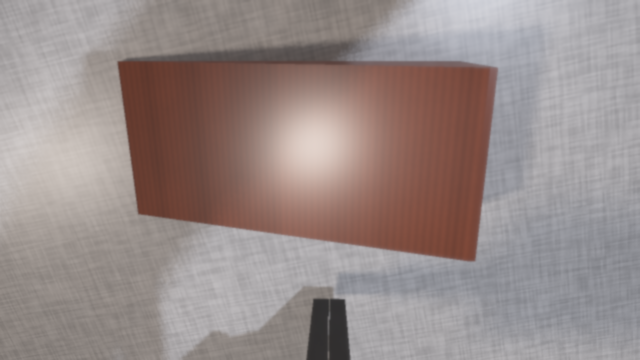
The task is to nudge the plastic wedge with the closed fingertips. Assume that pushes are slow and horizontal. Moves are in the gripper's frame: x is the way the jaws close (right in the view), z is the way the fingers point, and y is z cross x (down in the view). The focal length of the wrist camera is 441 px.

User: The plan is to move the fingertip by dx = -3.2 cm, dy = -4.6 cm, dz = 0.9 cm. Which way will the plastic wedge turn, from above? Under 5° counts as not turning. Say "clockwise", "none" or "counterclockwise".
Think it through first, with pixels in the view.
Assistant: The push goes from (329, 307) to (234, 184).
In the view, it goes mostly up.
The center of mass is at (335, 149).
The push's line passes left of the center of mass.
Pushing up, left of the center of mass, turns it clockwise.
Answer: clockwise
